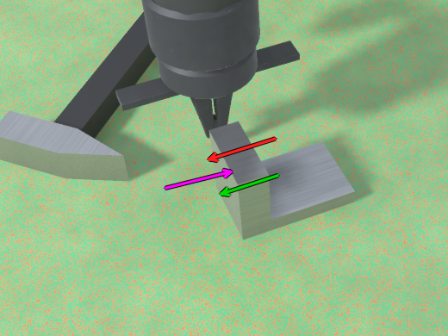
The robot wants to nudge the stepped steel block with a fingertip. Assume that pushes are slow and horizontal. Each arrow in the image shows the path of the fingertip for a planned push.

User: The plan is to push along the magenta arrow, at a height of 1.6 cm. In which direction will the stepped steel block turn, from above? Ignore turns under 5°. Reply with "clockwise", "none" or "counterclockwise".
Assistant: clockwise
